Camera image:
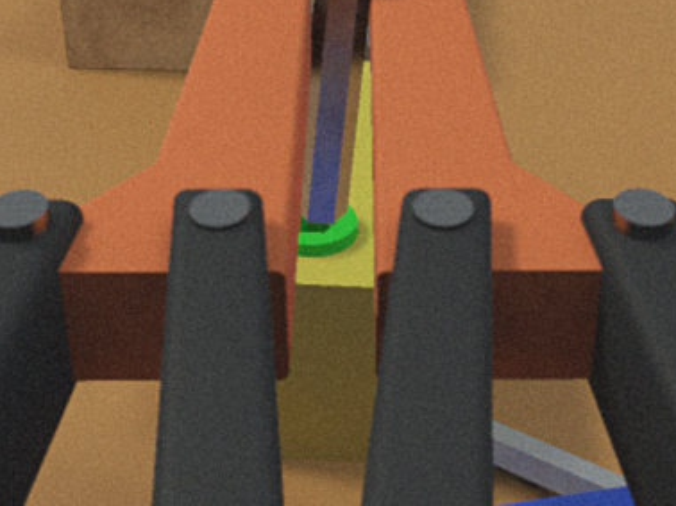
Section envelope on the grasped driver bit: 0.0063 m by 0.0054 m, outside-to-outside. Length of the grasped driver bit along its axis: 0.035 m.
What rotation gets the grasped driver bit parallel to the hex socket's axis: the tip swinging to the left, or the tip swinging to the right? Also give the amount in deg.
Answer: right, 7°
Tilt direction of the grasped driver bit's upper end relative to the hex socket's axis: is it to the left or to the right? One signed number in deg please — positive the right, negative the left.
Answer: 7
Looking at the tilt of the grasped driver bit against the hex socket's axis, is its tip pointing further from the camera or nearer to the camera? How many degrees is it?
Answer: further, 1°
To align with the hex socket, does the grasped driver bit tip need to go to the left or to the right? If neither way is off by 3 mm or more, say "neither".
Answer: neither
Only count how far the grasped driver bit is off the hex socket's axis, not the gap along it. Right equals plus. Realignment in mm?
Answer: -0.9 mm
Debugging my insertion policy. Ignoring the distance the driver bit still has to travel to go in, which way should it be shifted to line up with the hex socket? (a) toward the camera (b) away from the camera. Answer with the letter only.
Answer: b
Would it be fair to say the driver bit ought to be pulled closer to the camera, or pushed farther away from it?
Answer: pushed
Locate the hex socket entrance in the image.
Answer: (314,220)
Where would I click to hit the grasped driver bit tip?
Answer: (320,212)
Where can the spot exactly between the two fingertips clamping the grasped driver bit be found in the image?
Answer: (341,14)
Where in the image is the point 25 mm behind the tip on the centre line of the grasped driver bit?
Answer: (340,18)
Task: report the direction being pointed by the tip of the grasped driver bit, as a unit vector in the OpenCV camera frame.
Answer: [-0.10, 0.93, 0.36]
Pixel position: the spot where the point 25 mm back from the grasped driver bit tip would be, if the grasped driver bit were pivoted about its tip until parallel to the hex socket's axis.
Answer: (313,17)
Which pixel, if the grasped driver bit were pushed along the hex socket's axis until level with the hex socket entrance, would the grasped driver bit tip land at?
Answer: (324,326)
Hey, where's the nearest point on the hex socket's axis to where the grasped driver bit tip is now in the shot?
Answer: (310,118)
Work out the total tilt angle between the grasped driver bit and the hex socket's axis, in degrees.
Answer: 7°
